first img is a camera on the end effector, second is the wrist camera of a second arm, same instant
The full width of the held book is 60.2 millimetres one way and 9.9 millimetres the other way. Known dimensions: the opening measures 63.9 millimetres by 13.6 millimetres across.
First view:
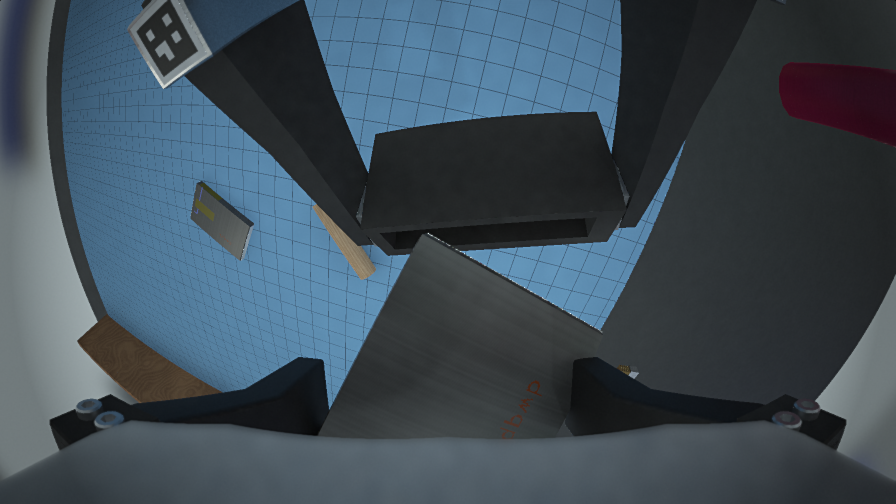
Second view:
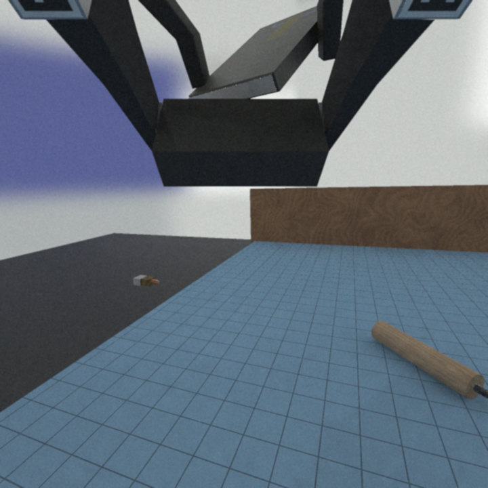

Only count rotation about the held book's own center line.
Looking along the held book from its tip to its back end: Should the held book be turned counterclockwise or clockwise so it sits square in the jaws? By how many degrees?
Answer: Clockwise, 14°
